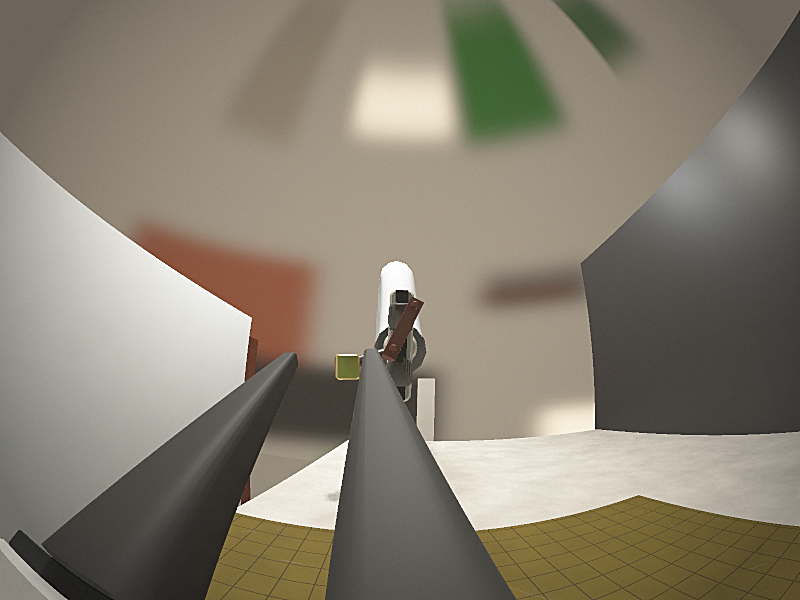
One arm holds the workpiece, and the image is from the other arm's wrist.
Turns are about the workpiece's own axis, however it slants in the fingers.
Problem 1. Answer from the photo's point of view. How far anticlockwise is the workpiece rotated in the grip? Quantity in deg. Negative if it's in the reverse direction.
-24.4

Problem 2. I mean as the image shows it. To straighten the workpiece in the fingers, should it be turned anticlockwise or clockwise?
anticlockwise

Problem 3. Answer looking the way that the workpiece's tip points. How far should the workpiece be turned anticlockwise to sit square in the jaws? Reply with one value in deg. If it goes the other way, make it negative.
-24.4

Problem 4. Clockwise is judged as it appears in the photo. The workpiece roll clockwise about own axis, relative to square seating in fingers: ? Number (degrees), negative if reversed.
24.4
